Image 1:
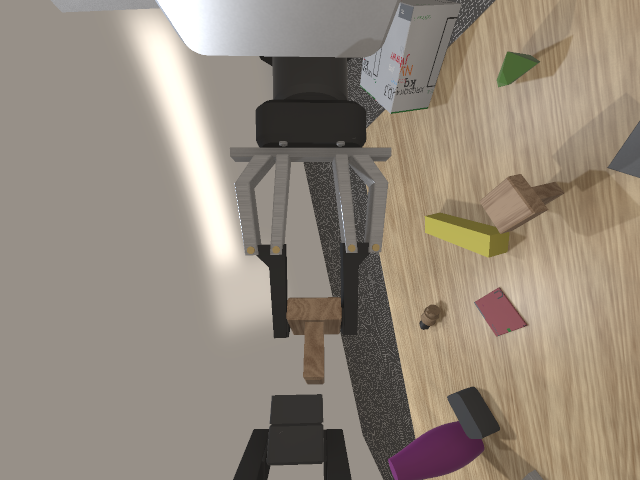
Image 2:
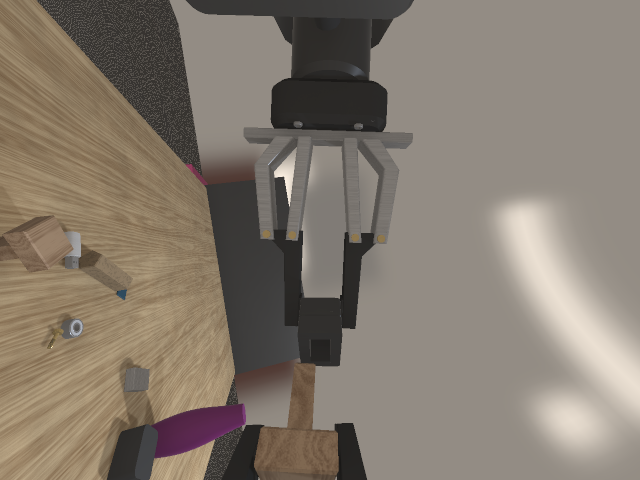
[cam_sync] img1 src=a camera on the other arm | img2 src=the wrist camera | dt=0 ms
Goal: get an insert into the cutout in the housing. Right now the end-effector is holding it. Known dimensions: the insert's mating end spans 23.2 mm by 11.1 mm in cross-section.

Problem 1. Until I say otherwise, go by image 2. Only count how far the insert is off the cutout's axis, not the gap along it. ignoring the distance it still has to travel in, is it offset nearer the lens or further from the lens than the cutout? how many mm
further from the lens, 9 mm

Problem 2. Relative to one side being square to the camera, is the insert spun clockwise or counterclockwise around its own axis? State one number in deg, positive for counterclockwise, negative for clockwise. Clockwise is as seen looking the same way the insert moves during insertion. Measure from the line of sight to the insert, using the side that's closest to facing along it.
1.4

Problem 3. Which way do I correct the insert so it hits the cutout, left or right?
right
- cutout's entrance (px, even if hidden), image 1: (298, 398)
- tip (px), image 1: (314, 382)
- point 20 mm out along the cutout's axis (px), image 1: (299, 356)
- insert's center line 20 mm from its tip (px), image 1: (314, 344)
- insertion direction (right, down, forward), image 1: [0.02, 0.80, -0.59]
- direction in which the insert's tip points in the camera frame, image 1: [0.00, 0.80, -0.59]
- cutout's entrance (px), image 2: (320, 350)
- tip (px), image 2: (305, 372)
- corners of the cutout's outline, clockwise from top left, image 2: (309, 339), (330, 339), (330, 361), (310, 361)
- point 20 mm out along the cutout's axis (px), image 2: (319, 389)
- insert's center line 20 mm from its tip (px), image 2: (301, 413)
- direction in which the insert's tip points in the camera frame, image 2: [0.04, -0.61, 0.79]
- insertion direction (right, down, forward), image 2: [0.01, -0.61, 0.79]
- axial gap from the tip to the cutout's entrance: 8 mm
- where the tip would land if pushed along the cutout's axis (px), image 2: (305, 358)
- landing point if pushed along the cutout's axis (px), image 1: (314, 398)
